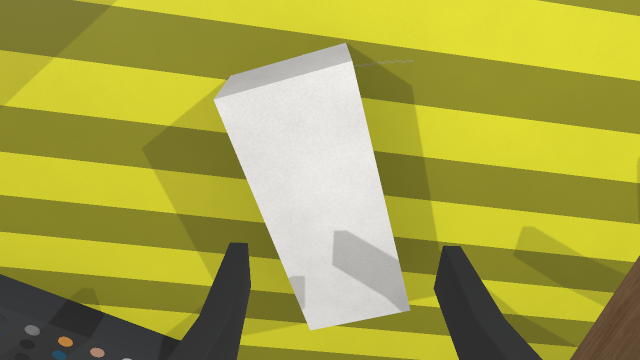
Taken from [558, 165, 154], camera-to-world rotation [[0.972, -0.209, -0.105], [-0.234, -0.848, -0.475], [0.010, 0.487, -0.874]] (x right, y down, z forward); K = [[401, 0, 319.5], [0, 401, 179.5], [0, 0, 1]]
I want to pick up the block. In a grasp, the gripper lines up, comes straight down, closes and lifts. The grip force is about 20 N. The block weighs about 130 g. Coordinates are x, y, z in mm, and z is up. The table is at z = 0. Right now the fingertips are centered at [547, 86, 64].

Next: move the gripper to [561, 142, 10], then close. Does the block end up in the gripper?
No.

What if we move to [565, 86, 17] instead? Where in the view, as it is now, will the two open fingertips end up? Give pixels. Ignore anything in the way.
[311, 175] and [452, 177]
